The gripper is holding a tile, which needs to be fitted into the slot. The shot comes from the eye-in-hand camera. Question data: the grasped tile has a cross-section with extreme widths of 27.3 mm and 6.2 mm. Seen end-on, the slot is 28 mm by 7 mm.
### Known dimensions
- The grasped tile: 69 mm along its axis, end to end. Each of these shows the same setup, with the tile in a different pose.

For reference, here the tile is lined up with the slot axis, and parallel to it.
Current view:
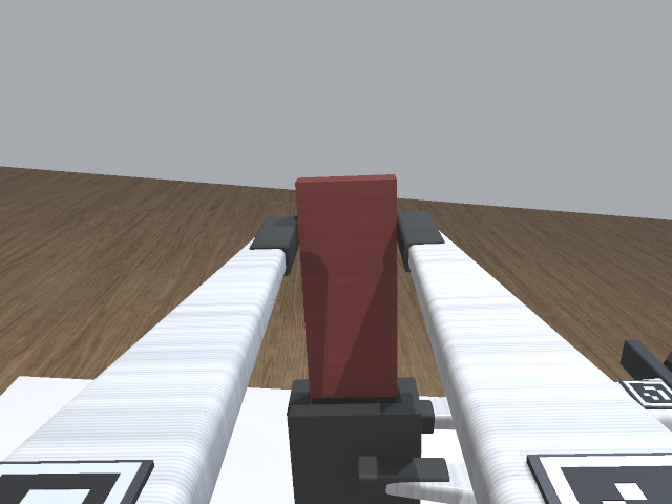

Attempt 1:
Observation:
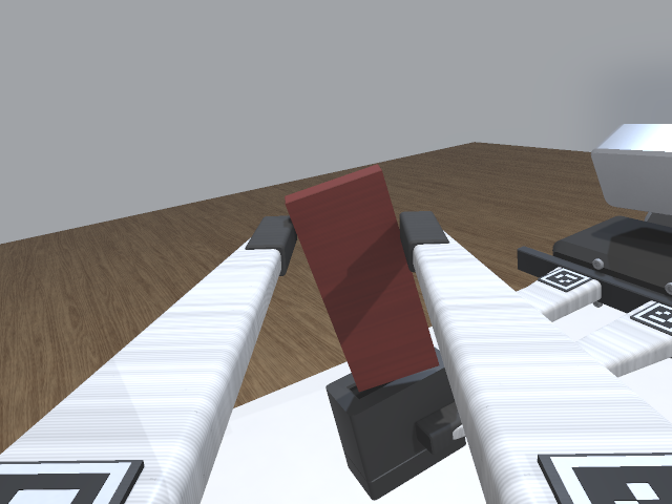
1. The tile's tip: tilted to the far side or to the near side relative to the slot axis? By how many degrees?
Far side, 3 deg
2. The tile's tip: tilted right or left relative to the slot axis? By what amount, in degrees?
Right, 6 deg
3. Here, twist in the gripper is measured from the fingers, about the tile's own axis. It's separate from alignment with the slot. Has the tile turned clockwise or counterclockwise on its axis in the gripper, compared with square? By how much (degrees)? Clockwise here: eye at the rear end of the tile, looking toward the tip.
Counterclockwise, 8 deg
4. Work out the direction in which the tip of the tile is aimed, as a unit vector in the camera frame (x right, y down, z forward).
[0.31, 0.85, 0.43]

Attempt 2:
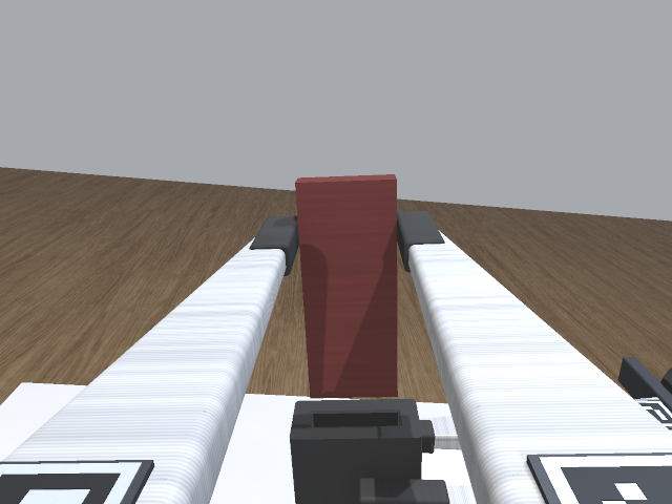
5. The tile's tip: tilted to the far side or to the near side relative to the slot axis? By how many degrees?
0 deg
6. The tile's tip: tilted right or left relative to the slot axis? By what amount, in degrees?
0 deg
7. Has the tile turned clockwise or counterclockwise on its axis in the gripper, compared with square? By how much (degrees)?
0 deg
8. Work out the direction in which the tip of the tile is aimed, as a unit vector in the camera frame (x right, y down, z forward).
[0.04, 0.94, 0.33]

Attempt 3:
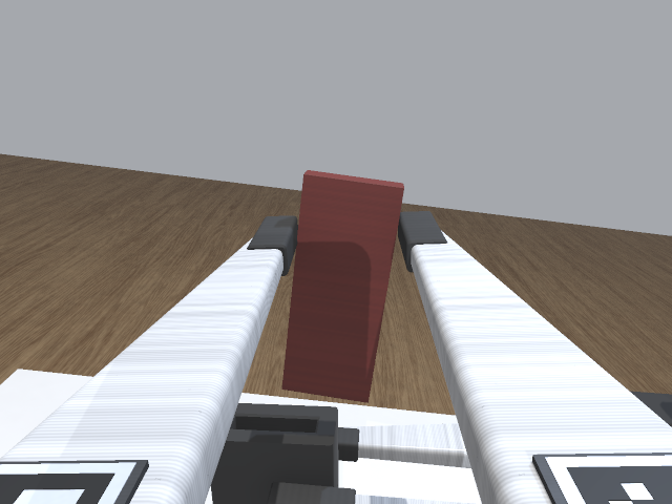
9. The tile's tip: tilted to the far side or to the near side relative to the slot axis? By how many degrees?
Far side, 1 deg
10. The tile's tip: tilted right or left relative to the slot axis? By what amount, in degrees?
Left, 8 deg
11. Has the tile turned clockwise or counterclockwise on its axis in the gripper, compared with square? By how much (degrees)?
Clockwise, 3 deg
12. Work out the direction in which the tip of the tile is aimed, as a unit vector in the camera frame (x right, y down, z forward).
[-0.12, 0.94, 0.33]
